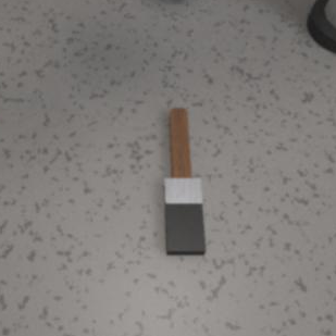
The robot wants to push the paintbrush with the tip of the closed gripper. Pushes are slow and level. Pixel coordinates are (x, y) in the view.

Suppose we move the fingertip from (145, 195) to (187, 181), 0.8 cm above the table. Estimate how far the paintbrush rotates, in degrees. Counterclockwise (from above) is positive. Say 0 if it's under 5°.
0
